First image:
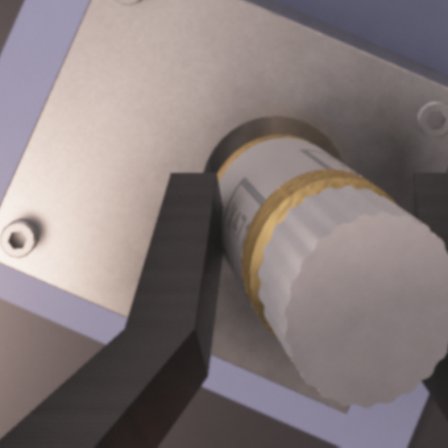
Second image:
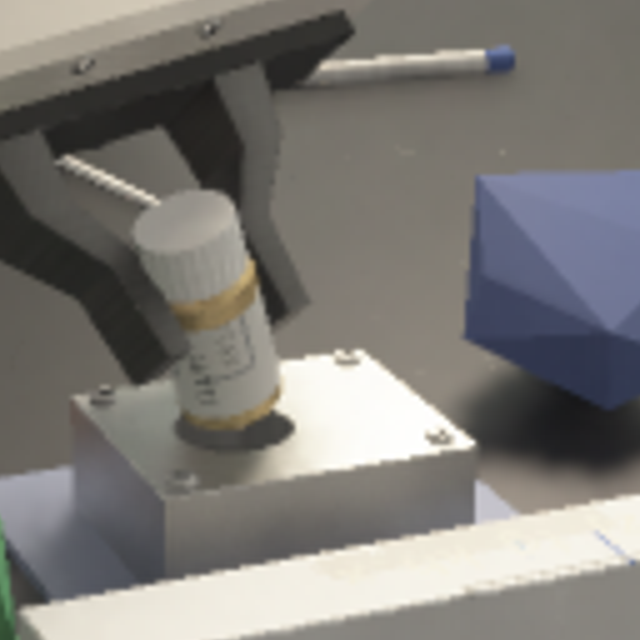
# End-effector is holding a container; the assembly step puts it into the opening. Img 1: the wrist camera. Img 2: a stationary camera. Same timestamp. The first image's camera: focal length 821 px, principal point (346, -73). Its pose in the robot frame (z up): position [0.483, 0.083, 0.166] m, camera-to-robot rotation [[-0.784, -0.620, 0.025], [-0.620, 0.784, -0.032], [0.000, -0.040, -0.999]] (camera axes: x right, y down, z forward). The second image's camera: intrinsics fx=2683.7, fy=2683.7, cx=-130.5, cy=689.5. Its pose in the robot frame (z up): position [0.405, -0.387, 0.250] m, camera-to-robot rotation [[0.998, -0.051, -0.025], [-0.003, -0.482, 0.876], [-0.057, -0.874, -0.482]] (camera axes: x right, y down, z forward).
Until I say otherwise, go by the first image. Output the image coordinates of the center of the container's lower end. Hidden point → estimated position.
(272, 200)
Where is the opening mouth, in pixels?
(275, 191)
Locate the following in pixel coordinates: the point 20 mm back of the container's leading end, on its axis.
(308, 238)
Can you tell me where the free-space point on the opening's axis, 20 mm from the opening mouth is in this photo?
(262, 230)
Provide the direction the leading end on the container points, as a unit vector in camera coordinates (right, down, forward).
[-0.33, 0.05, 0.94]
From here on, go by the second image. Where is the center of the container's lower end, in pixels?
(233, 402)
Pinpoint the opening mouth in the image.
(233, 427)
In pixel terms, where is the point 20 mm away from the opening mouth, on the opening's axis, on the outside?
(234, 335)
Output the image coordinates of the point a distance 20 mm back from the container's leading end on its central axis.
(212, 324)
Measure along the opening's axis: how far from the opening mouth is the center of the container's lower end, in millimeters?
5.5 mm
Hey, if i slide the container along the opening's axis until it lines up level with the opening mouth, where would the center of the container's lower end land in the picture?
(233, 427)
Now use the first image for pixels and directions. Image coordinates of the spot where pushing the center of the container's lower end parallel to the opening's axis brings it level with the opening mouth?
(275, 190)
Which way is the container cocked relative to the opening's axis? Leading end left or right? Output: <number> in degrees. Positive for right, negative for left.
-18.1
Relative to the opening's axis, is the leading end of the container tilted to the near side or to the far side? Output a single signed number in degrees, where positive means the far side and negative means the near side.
6.9
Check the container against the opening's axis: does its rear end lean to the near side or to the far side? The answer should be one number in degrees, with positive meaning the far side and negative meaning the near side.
-6.9
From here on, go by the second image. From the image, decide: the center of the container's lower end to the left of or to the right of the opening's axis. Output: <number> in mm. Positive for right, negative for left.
0.0
